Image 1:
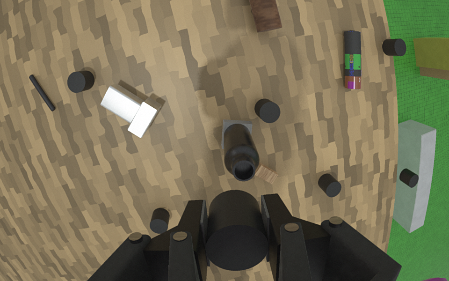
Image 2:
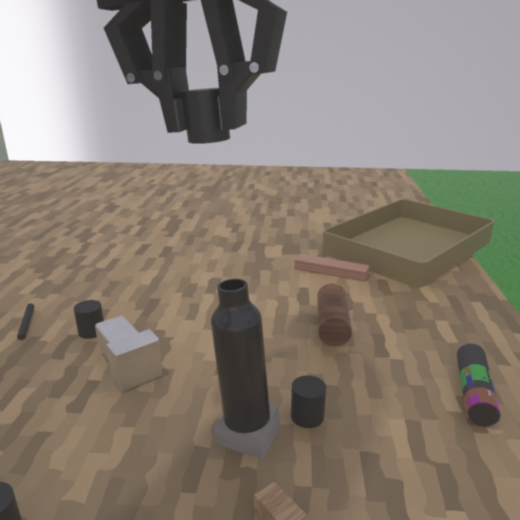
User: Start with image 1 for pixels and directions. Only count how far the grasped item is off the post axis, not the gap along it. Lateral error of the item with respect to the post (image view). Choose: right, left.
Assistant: Left
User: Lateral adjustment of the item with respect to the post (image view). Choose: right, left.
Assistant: Right
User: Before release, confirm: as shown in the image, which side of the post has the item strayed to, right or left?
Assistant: Left
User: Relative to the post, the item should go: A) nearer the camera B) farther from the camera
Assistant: B
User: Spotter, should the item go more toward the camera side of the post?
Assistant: No
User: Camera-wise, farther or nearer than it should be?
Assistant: Nearer
